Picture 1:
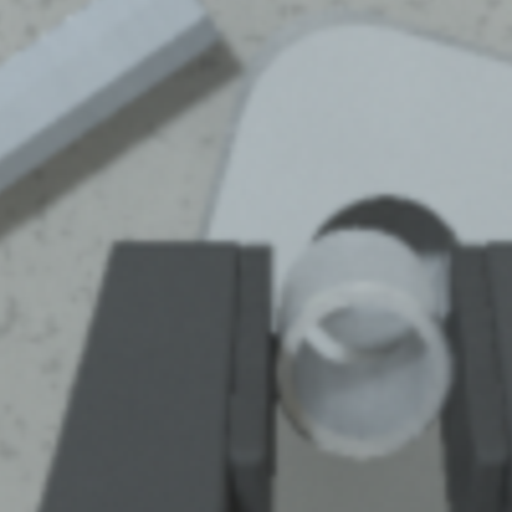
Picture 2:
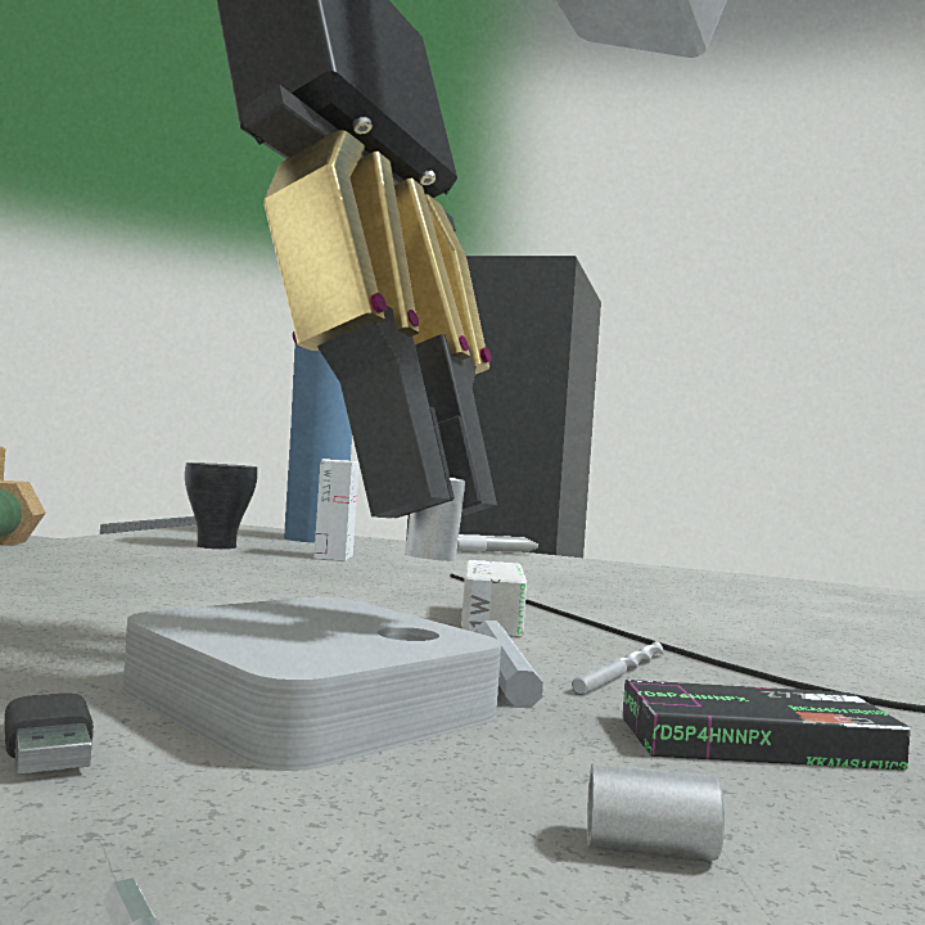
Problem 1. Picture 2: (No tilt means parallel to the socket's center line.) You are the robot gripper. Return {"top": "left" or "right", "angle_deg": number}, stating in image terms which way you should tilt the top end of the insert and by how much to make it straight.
{"top": "left", "angle_deg": 3.3}

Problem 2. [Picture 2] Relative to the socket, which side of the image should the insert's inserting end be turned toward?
Right

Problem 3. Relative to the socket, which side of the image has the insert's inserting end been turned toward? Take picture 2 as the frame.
Left

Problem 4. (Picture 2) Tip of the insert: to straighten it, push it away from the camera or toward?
Away

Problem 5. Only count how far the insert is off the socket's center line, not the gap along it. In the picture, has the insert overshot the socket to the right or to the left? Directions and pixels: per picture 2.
It has overshot to the right.

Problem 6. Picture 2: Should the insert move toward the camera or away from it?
toward
